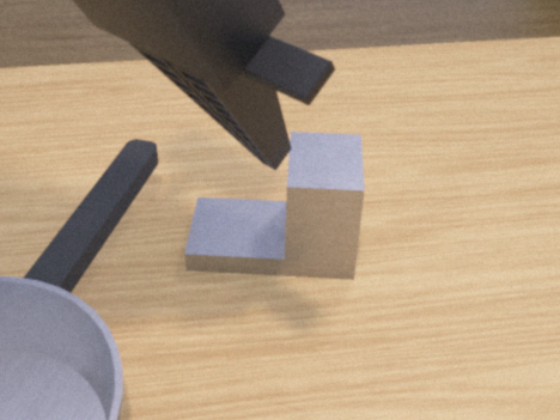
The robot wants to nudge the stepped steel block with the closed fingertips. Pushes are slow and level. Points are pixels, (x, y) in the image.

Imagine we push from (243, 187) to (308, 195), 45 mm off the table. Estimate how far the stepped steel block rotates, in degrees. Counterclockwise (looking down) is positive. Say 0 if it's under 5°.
0
